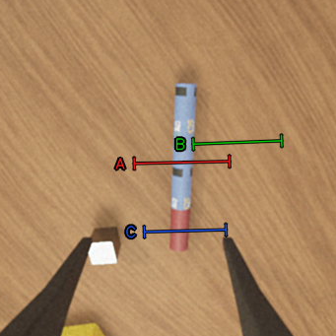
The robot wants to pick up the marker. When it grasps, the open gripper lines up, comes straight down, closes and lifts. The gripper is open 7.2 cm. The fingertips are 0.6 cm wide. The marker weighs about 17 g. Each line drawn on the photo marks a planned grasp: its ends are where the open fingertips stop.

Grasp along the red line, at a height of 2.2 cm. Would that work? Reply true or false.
false
